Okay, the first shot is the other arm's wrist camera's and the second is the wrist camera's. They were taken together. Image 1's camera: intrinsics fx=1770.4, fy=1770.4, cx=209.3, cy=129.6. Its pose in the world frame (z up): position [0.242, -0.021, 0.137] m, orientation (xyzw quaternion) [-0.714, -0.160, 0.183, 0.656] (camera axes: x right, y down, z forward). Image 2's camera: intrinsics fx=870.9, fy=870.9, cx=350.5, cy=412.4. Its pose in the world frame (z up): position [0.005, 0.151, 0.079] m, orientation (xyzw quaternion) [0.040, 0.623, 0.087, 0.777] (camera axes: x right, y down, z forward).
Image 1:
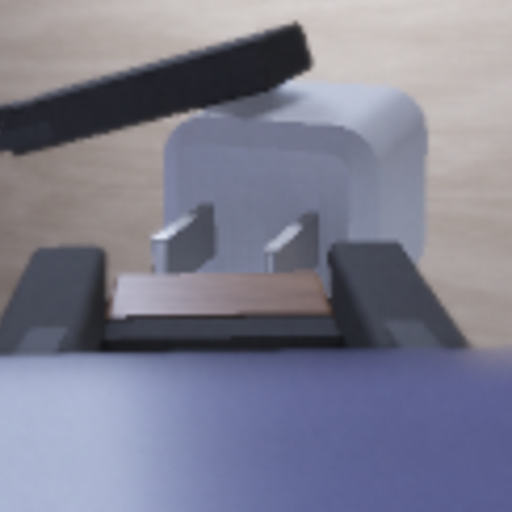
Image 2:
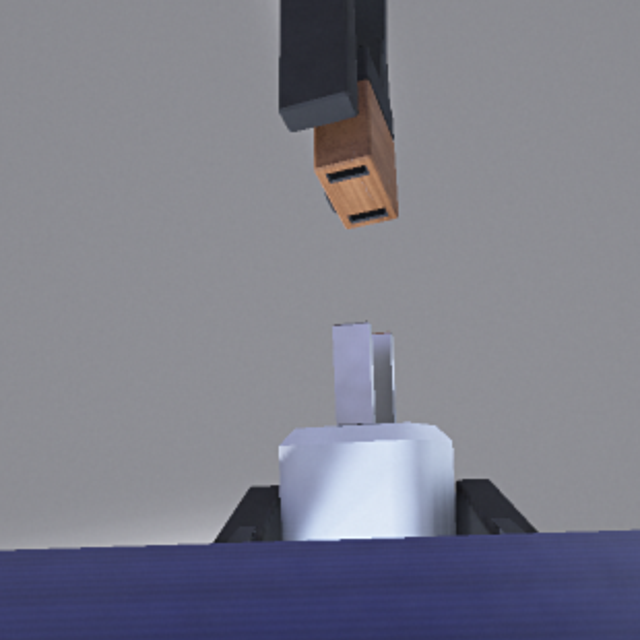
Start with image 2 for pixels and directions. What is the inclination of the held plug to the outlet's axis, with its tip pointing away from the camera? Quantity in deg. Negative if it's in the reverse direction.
-21

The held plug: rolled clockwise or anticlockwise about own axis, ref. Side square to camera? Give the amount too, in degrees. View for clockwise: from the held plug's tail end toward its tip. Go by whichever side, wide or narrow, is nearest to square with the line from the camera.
17 degrees anticlockwise

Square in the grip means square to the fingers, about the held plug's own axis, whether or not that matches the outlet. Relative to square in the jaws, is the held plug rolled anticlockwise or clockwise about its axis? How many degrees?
18 degrees anticlockwise
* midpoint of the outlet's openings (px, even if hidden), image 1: (217, 331)
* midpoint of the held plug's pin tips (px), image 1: (212, 273)
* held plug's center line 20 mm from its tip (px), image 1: (269, 226)
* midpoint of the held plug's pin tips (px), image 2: (363, 328)
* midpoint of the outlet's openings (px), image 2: (358, 195)
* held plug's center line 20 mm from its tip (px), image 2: (368, 444)
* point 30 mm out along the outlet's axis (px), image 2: (363, 337)
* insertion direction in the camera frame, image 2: [-0.03, -0.91, 0.42]
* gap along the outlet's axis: 28.3 mm
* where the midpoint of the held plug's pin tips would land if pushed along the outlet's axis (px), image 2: (358, 195)
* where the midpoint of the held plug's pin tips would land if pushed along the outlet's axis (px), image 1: (216, 332)

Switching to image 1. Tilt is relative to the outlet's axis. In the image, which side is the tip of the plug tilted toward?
Left

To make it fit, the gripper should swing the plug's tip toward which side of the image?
Right
